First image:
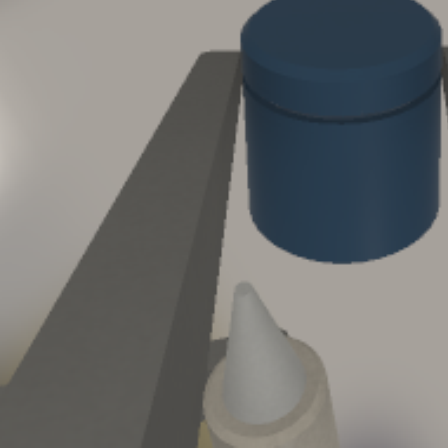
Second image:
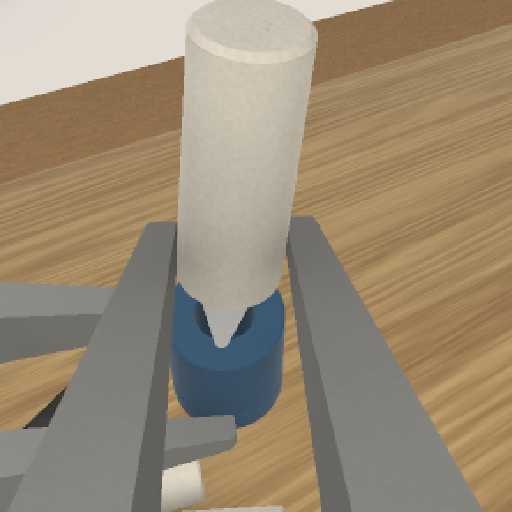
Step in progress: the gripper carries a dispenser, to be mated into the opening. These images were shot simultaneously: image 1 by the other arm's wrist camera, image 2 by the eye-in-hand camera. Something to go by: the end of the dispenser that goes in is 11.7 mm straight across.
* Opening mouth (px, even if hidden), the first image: [344, 199]
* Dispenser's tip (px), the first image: [243, 288]
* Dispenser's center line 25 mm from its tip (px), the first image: [271, 419]
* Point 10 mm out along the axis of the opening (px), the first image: [345, 264]
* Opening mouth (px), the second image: [224, 312]
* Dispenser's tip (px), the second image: [221, 342]
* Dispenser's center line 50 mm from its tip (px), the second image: [244, 111]
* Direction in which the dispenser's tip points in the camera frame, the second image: [-0.08, 0.85, 0.52]
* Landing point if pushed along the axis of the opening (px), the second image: [223, 376]
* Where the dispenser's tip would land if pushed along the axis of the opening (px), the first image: [238, 211]
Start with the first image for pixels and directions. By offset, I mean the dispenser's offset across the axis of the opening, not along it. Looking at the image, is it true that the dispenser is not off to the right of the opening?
Yes
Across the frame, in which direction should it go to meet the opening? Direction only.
right
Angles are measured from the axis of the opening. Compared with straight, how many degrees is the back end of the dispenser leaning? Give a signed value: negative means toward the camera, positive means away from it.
+6°
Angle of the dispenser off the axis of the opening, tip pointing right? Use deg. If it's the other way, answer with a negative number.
-7
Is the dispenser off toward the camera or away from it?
toward
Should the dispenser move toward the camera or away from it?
away
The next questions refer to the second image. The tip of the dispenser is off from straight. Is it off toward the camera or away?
toward
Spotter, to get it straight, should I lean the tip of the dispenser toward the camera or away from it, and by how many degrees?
Away from the camera, 7°
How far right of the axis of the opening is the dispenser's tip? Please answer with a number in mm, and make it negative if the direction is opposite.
-0.9
